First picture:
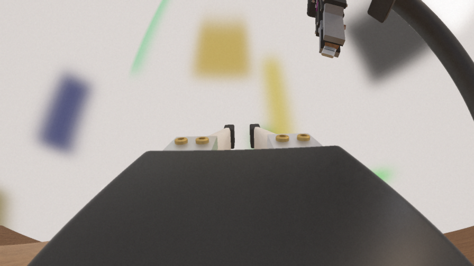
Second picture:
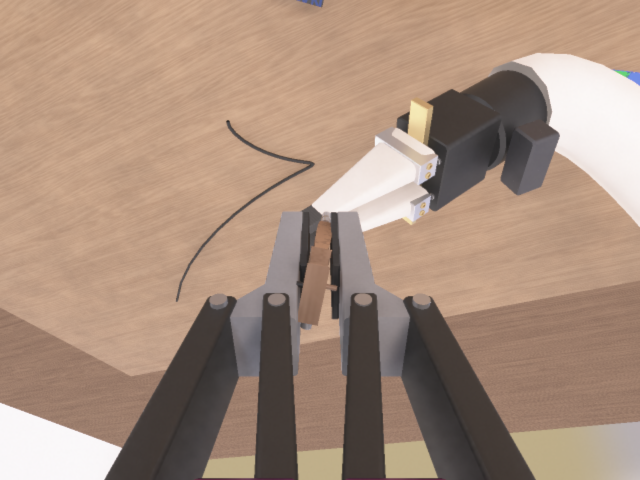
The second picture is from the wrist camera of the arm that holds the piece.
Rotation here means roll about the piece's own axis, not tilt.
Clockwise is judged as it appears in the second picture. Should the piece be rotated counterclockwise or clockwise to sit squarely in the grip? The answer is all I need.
Counterclockwise
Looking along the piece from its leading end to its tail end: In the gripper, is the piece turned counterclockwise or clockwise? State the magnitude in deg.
11° counterclockwise
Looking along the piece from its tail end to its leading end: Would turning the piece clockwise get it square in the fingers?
No
